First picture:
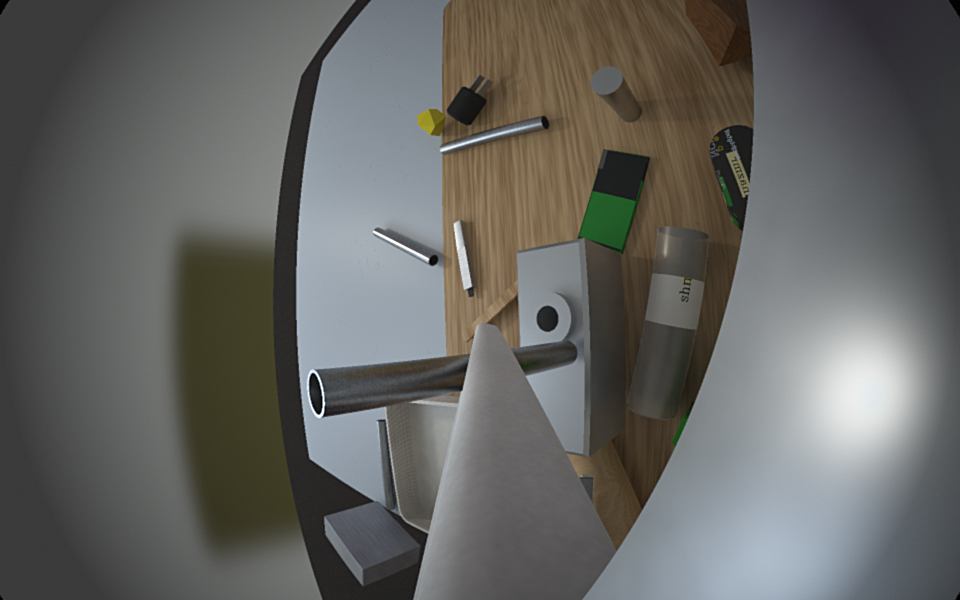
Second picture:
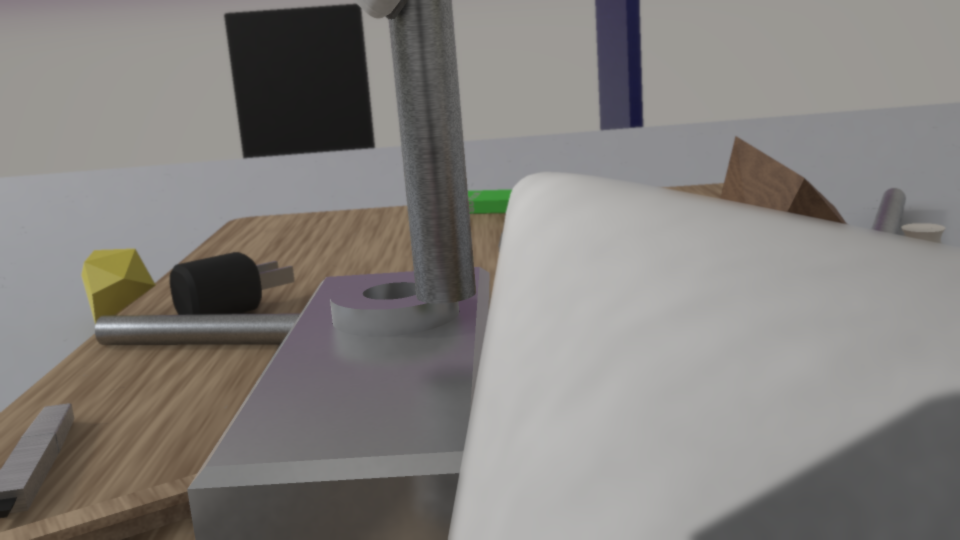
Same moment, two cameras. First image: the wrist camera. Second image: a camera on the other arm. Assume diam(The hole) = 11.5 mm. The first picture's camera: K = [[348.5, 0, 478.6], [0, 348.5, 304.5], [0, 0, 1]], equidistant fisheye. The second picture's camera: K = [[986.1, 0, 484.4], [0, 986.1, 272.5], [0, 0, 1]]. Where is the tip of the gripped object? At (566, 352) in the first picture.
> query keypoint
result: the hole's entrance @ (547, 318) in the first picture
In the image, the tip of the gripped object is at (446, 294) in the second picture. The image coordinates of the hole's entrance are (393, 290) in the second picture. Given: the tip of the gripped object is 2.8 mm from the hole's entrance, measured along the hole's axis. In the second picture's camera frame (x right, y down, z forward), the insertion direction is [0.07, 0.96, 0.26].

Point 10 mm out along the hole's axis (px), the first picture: (534, 318)
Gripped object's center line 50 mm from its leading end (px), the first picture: (484, 368)
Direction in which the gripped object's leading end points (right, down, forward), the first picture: [0.69, 0.01, 0.73]
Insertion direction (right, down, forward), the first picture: [0.68, 0.03, 0.73]
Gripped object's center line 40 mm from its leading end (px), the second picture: (424, 53)
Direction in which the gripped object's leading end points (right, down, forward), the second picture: [0.08, 0.96, 0.27]
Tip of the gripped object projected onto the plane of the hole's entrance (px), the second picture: (447, 309)
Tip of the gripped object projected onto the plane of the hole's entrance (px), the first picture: (569, 352)
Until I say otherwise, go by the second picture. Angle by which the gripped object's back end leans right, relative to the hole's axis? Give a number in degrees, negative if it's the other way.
0
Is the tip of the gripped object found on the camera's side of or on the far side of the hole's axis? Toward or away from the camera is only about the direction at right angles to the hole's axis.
Camera's side
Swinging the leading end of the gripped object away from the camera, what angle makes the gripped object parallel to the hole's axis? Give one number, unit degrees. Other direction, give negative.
-1
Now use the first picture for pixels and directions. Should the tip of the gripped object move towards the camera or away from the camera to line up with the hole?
Away
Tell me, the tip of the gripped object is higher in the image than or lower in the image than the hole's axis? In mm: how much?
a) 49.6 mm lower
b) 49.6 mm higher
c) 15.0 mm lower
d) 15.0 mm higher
c
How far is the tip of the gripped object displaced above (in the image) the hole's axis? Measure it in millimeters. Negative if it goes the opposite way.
-15.0
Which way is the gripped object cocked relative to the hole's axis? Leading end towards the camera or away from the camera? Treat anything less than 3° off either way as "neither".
neither
